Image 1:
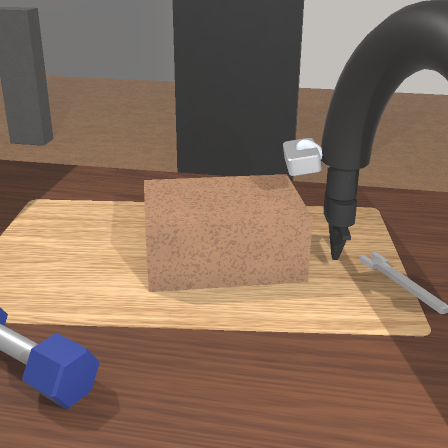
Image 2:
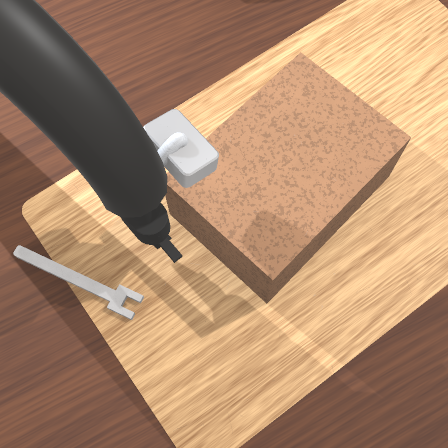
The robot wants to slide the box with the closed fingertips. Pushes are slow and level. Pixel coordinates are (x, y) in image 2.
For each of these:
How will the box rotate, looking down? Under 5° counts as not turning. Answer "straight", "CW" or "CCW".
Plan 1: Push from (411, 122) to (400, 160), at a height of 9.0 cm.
CW
